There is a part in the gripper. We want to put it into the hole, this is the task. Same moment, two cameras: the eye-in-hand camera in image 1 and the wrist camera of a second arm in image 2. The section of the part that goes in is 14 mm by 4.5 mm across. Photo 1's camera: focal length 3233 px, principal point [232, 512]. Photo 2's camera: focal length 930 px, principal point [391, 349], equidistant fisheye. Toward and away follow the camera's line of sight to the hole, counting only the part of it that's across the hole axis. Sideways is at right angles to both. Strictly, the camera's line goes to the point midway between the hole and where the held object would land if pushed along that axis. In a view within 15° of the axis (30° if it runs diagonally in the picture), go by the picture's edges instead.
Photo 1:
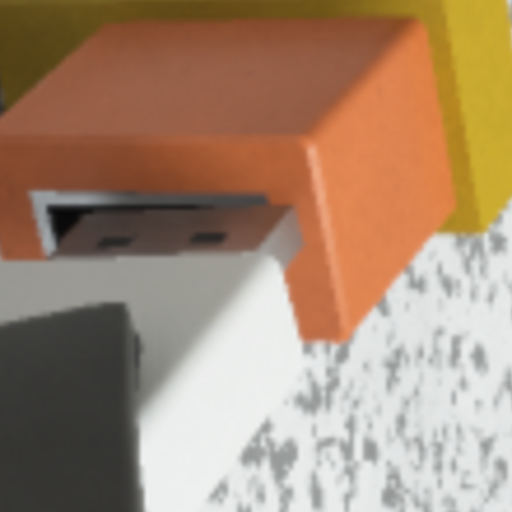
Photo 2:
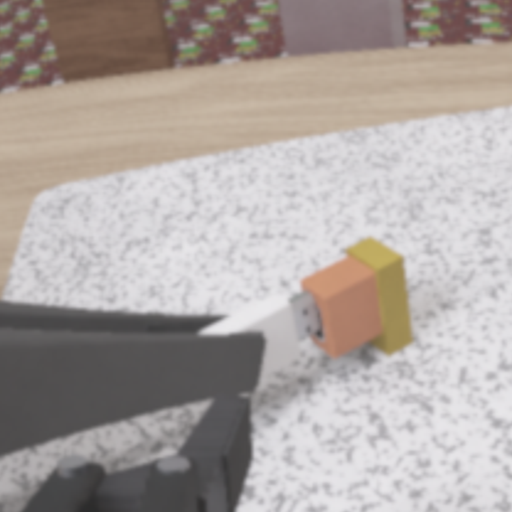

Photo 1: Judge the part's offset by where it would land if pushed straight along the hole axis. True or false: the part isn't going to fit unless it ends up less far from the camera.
False
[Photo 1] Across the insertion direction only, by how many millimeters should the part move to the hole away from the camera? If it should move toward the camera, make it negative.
+2.5 mm
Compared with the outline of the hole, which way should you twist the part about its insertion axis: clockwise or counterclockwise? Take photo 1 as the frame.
Twist it clockwise.
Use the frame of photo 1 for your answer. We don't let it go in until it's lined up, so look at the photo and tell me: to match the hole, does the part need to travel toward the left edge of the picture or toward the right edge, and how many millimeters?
Toward the left edge, 1.8 mm
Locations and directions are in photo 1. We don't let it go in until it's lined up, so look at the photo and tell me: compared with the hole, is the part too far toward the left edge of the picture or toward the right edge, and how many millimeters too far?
Toward the right edge, 1.8 mm
